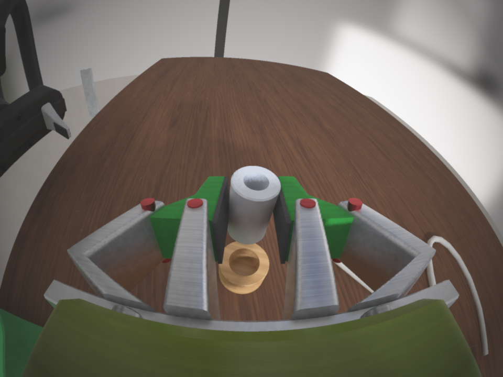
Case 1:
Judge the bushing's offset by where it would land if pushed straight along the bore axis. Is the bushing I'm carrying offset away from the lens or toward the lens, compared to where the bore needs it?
It's offset away from the lens.
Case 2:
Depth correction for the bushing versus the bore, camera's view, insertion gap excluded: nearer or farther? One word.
nearer
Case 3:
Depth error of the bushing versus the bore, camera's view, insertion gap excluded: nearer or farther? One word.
farther
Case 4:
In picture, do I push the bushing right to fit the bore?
Yes
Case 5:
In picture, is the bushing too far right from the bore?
No
